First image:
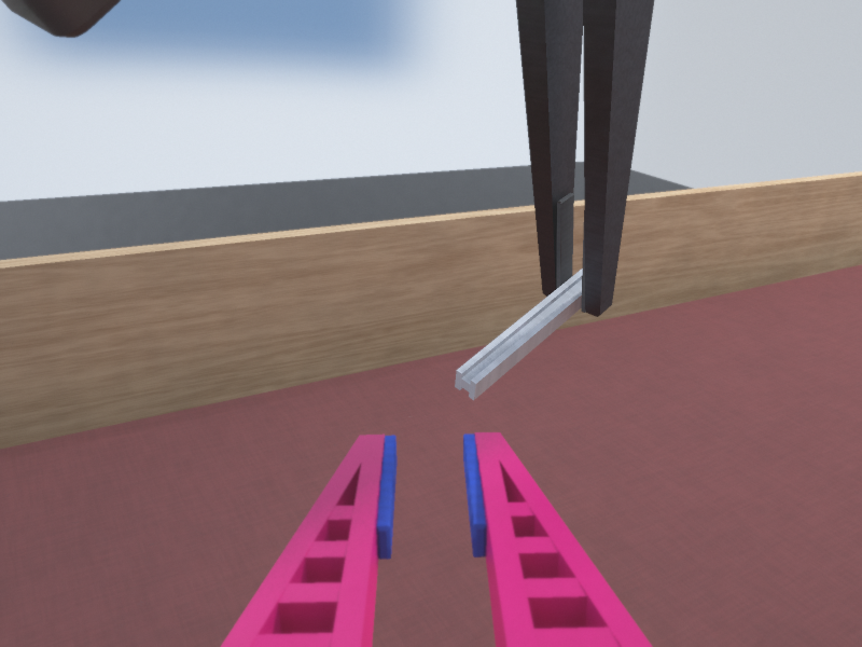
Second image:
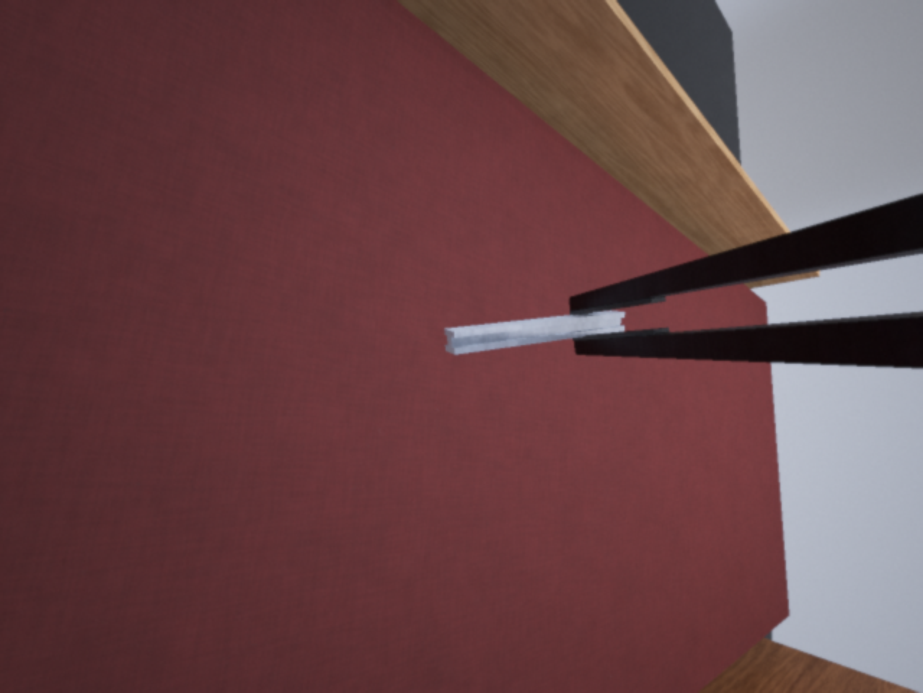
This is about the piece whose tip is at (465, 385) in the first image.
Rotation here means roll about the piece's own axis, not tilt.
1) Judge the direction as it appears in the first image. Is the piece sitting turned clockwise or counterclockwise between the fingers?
clockwise
